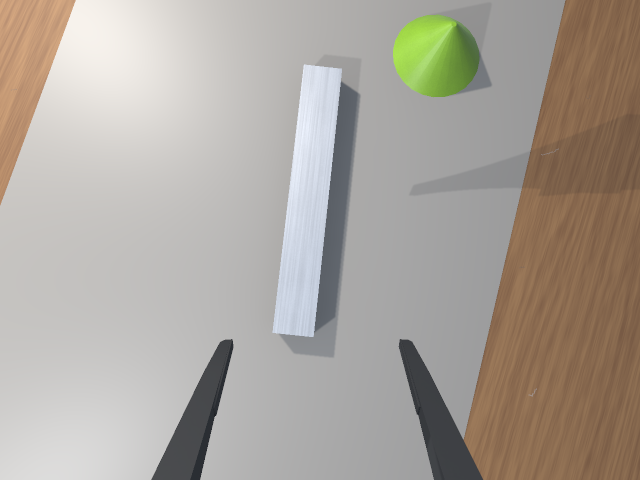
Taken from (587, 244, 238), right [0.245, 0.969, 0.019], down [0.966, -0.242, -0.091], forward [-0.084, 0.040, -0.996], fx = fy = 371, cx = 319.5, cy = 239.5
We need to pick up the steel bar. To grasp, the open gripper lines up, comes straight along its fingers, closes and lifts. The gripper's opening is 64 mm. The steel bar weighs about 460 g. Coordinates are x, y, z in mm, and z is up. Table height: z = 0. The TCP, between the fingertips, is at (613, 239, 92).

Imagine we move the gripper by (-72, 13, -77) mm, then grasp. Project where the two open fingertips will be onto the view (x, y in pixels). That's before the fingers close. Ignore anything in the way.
(255, 197) and (359, 197)

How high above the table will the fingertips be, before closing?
15 mm

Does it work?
No.

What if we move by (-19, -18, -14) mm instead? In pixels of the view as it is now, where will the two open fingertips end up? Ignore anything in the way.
(189, 303) and (340, 303)

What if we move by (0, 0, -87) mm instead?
(263, 316) and (366, 316)

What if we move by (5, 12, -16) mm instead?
(270, 340) and (419, 340)

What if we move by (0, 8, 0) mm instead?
(254, 337) and (419, 337)
